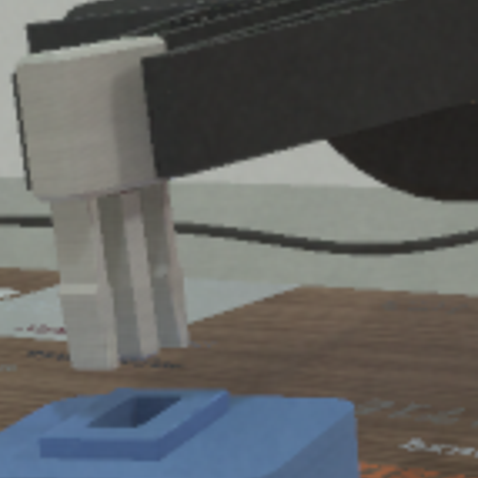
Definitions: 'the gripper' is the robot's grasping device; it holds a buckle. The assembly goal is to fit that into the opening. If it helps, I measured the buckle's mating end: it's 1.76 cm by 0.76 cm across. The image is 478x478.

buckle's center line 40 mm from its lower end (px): [92, 67]
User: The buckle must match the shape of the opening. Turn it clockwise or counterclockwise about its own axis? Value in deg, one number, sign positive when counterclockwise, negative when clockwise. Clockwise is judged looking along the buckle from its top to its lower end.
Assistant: 21
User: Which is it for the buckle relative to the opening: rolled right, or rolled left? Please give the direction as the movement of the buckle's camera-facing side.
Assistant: left
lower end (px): [131, 357]
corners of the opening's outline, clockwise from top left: [82, 427], [133, 395], [186, 396], [137, 428]
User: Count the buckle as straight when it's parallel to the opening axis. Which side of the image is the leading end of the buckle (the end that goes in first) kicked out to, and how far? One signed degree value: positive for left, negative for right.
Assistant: -3°
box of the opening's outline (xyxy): [82, 395, 186, 428]
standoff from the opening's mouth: 7.6 mm
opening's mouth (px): [135, 411]
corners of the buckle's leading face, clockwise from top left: [71, 368], [150, 344], [190, 345], [110, 369]
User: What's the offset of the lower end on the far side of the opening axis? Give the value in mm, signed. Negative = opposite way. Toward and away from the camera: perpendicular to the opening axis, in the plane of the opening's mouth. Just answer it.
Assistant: 0.2
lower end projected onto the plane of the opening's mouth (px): [135, 411]
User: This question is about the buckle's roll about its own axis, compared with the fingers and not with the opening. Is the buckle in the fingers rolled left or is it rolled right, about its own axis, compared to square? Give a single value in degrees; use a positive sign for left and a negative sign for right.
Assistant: 21
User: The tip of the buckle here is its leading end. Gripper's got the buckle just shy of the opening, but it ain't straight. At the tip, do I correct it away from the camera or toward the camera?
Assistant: Away
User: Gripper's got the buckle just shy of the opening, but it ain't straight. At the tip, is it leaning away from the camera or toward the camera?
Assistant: Toward
